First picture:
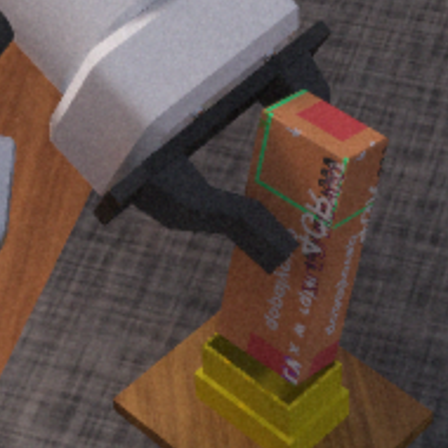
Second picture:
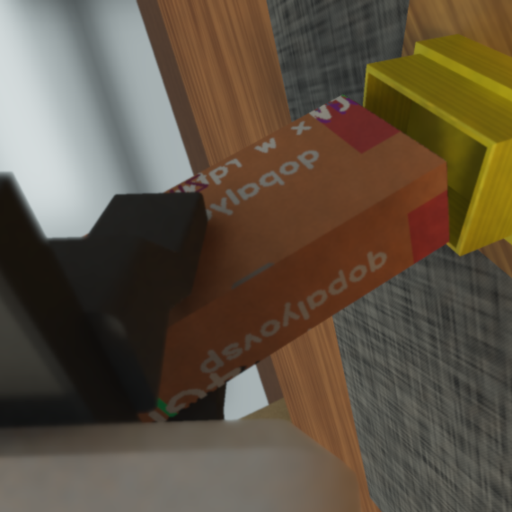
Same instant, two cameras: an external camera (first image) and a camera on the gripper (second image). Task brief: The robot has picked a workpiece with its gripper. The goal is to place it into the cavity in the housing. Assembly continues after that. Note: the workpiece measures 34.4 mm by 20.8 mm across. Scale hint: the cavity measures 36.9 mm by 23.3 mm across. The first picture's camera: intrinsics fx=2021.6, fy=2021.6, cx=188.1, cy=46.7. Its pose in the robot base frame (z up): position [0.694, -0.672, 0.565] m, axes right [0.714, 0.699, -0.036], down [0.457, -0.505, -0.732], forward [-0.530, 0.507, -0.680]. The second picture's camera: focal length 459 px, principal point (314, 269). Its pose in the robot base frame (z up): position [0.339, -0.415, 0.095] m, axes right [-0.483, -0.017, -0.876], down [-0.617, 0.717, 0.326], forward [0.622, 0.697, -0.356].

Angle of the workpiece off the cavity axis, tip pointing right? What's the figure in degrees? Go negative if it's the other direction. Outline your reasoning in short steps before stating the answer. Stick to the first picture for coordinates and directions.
Tip at (274, 347)
50 mm back along its center line: (302, 226)
If it were straight, that would be at (273, 247)
The difference has a component of 28.8 px right
At about 3.17 px/mm, that's 28.8 / 3.17 = 9.1 mm
Its back end leans asin(9.1 / 50) = 10° that way, so its tip points left
=> -10
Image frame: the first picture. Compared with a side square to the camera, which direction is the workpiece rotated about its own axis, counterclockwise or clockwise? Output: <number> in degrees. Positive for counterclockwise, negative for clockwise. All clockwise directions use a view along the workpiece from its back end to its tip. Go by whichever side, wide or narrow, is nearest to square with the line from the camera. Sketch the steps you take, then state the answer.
Across its tip, its midline runs from (237, 322) to (313, 373)
Square to the camera, that would run from (226, 336) to (323, 359)
So it's rolled about 31° clockwise
=> -31
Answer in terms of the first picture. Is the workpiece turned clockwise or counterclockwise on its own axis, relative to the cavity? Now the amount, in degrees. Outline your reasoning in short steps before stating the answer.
Across its tip, its midline runs from (237, 322) to (313, 373)
Matched to the cavity, that would run from (238, 321) to (312, 374)
So it's rolled about 2° counterclockwise
=> counterclockwise, 2 deg
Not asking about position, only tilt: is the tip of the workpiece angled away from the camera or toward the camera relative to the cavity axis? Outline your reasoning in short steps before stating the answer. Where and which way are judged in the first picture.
Tip at (274, 347)
50 mm back along its center line: (302, 226)
If it were straight, that would be at (273, 247)
The difference has a component of 24.3 px away from the camera
At about 2.37 px/mm, that's 24.3 / 2.37 = 10.3 mm
Its back end leans asin(10.3 / 50) = 12° that way, so its tip points toward the camera
=> toward
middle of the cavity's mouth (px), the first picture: (271, 353)
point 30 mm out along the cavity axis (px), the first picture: (270, 295)
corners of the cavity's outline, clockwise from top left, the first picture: (206, 344), (254, 304), (336, 363), (288, 405)
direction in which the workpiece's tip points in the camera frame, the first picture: [-0.15, 0.85, 0.51]
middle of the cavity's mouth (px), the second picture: (410, 157)
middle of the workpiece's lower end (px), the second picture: (397, 163)
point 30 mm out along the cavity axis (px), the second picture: (284, 194)
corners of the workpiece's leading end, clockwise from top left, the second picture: (348, 97), (446, 161), (449, 235), (362, 165)
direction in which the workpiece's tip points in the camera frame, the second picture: [0.84, -0.51, 0.16]
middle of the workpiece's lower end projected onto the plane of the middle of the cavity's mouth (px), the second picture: (407, 160)
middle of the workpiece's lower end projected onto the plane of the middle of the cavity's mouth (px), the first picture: (274, 353)
